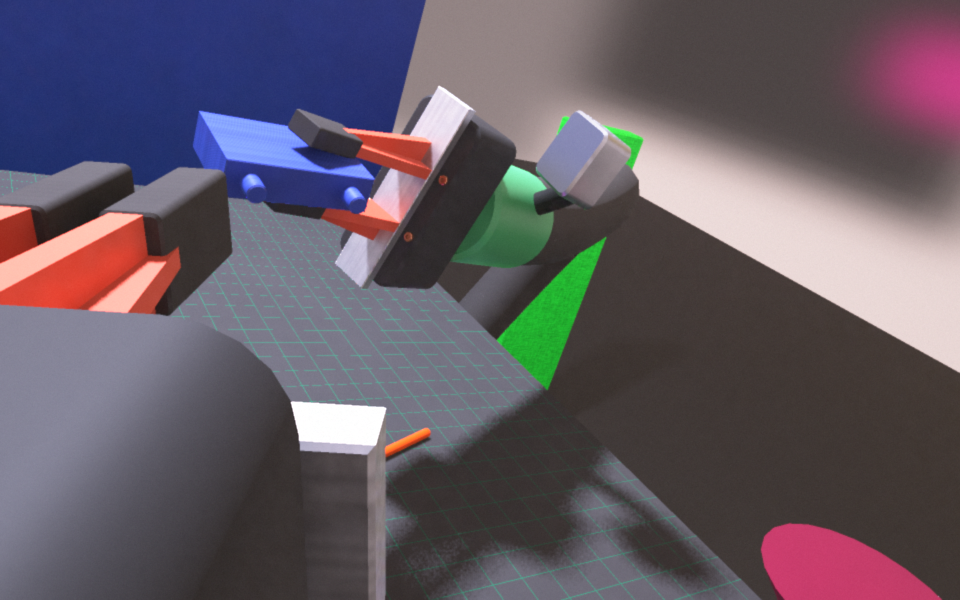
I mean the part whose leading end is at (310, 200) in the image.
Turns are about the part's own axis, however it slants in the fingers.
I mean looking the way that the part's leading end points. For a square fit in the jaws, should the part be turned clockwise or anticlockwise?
Anticlockwise

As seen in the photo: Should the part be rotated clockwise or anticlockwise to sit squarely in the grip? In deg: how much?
15° clockwise

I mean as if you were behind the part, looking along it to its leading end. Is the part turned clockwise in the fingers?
Yes

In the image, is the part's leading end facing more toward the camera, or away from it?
Toward
